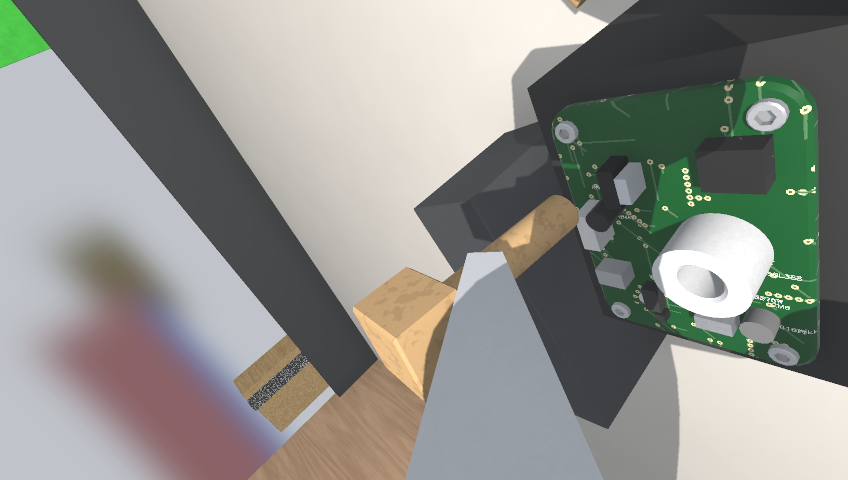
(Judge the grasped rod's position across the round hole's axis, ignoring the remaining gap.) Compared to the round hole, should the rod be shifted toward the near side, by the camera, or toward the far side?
Toward the far side, 9.0 mm.

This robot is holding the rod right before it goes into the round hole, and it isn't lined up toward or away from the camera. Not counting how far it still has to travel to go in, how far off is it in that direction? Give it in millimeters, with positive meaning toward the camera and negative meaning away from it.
+9.0 mm

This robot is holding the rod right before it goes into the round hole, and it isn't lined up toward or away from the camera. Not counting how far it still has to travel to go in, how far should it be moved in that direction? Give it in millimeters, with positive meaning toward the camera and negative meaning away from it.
-9.0 mm

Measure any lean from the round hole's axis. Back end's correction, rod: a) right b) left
a

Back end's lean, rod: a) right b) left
b

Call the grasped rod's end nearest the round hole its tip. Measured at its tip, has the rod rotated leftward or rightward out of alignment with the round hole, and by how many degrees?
Rightward, 5°

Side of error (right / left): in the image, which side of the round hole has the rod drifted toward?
Left
